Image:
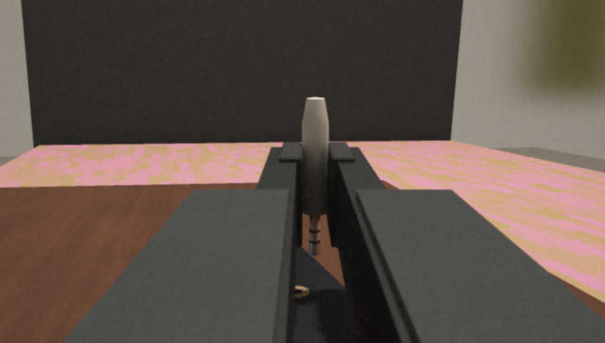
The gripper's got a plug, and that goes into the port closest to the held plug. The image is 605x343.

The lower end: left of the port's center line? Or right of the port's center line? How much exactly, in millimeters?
5.1 mm right
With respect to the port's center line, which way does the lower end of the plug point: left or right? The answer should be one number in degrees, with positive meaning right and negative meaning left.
2
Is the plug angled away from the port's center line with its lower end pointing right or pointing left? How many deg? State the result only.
2° right
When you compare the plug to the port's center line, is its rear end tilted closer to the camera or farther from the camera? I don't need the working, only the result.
Closer
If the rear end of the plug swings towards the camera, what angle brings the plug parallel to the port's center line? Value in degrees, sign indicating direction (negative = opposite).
-2
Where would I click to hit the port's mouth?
(297, 291)
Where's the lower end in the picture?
(314, 254)
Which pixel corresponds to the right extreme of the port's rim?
(303, 291)
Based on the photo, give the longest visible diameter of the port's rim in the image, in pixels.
12
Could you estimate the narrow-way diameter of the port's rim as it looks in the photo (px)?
5
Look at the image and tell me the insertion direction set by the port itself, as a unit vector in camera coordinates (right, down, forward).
[-0.03, 0.98, 0.19]
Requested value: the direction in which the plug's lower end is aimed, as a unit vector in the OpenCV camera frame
[0.00, 0.97, 0.23]
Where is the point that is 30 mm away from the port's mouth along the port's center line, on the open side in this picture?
(299, 200)
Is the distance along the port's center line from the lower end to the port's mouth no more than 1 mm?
No
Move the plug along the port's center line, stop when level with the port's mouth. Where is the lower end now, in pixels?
(313, 291)
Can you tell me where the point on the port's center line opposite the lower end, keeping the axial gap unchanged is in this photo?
(298, 254)
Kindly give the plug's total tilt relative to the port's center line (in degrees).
3
